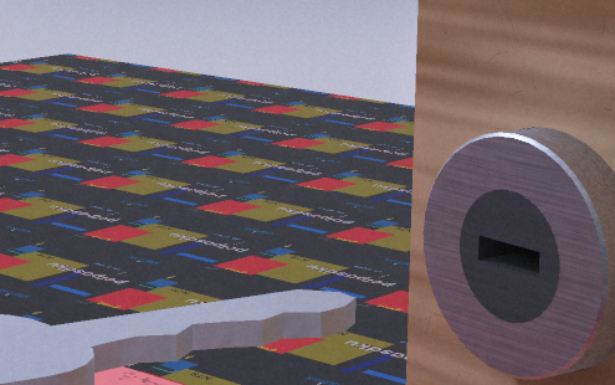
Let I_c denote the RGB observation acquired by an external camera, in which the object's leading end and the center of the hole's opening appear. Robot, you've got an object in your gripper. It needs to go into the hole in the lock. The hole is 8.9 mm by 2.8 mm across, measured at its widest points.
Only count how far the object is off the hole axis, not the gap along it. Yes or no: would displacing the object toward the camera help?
No

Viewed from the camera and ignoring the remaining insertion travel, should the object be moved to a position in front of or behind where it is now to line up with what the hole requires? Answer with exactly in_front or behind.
behind

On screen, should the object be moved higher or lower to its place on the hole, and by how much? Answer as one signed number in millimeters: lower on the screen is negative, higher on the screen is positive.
+2.2 mm

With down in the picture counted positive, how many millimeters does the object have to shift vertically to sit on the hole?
-2.2 mm

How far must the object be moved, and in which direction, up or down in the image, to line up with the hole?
2.2 mm up

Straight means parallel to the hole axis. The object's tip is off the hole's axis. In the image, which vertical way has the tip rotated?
Down

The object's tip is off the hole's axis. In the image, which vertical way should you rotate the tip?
Up

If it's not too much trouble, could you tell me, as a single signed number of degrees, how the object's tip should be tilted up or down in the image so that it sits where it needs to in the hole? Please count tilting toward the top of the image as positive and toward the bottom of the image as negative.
+1.5°

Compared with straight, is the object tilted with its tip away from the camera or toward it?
It's tilted with its tip toward the camera.

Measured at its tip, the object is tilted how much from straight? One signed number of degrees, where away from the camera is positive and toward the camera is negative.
-4.4°
